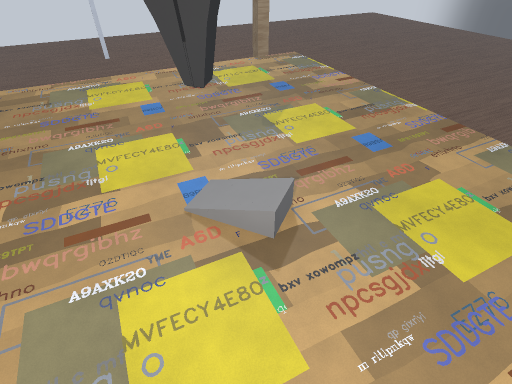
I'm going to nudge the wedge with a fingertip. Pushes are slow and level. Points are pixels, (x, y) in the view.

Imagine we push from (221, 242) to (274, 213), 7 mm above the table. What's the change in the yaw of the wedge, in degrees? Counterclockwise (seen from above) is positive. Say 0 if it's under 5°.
28
